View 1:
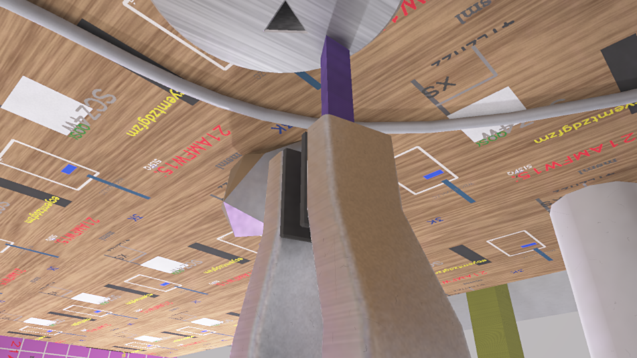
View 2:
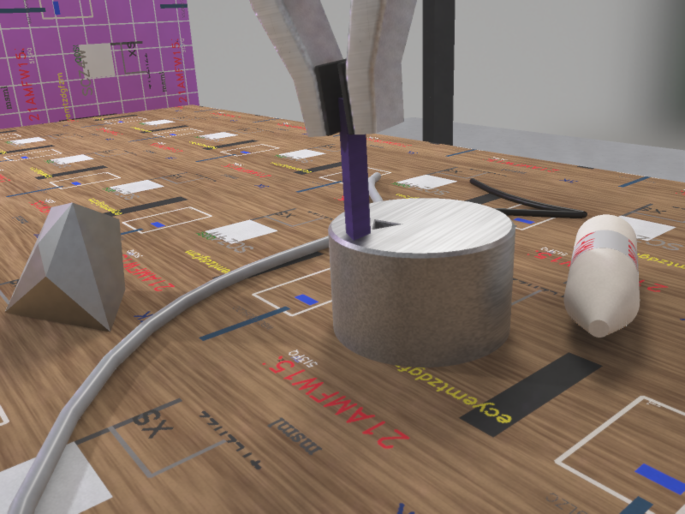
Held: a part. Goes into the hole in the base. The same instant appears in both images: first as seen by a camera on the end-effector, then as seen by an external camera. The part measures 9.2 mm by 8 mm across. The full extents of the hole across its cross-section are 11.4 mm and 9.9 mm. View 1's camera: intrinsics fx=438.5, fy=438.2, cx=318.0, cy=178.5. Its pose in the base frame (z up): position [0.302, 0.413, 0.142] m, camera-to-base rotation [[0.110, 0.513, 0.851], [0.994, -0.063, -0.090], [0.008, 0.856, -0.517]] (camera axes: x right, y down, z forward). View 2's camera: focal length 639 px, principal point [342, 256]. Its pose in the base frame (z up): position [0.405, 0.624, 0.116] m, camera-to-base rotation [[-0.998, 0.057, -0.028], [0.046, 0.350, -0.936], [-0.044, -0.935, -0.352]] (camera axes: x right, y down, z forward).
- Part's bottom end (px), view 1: [332, 48]
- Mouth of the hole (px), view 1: [285, 21]
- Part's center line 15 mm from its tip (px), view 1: [333, 86]
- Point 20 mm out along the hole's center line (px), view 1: [283, 74]
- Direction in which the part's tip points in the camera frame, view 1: [-0.01, -0.86, 0.50]
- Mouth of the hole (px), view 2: [383, 224]
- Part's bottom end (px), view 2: [356, 235]
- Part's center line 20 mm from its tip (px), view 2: [353, 180]
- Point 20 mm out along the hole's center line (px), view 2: [381, 171]
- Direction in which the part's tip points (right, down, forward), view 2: [0.06, 0.93, 0.35]
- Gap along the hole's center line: 0.2 mm
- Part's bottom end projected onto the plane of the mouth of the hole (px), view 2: [356, 236]
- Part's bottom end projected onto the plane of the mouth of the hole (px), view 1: [331, 47]
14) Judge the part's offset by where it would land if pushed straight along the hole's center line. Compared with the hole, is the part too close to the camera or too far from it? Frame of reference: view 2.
Too close
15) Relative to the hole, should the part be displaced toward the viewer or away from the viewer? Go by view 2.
Away from the viewer
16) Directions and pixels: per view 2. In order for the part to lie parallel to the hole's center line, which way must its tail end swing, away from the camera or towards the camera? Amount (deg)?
0 degrees
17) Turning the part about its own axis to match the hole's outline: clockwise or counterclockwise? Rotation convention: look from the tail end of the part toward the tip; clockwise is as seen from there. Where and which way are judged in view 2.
Clockwise
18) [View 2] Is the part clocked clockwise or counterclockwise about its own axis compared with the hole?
Counterclockwise
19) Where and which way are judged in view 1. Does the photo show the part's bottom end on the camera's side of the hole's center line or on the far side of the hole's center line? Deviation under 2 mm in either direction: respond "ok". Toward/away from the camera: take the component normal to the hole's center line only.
Far side
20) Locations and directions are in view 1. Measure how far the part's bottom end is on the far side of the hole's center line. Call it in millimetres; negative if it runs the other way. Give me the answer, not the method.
9.0
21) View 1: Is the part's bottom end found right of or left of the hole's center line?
Right
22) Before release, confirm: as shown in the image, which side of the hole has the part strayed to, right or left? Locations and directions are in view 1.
Right
